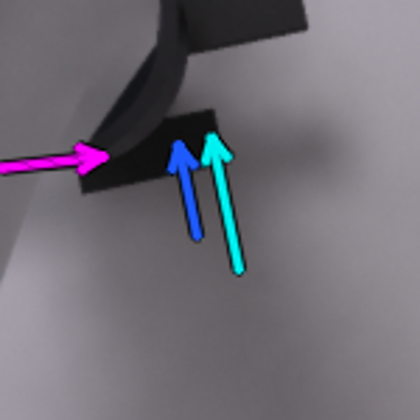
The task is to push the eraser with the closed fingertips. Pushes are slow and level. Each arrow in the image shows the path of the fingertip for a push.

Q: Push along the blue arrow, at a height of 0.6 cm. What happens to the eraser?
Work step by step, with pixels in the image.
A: The push goes from (197, 236) to (178, 145).
In the image, it goes mostly up.
The center of mass is at (149, 151).
The push's line passes right of the center of mass.
Pushing up, right of the center of mass, turns it counterclockwise.
Answer: It slides, and turns counterclockwise by about 25° (seen from above).
